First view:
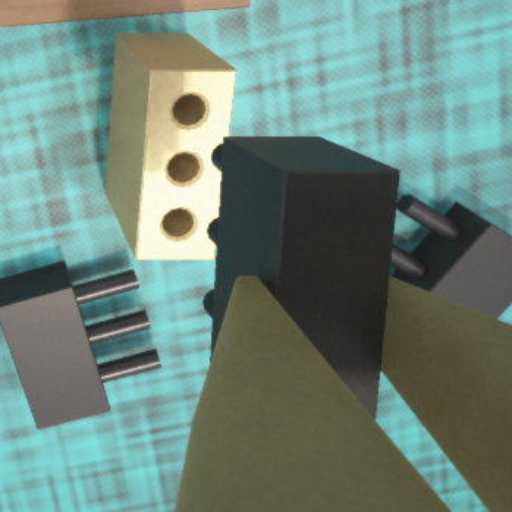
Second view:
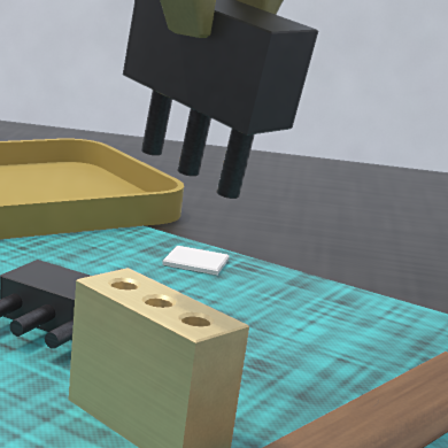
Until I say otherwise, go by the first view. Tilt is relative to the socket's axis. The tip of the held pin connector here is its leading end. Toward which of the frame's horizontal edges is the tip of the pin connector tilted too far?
Toward the bottom edge
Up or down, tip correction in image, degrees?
Up 8°
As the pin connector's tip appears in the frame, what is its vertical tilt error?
Tip tilted down
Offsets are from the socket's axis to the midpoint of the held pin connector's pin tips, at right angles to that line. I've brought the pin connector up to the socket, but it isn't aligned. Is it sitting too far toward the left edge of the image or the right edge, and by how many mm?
The left edge, 2.8 mm
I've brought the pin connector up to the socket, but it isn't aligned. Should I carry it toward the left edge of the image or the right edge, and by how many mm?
The right edge, 2.8 mm
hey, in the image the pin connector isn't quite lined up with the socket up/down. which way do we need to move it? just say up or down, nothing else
down
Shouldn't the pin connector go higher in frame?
No
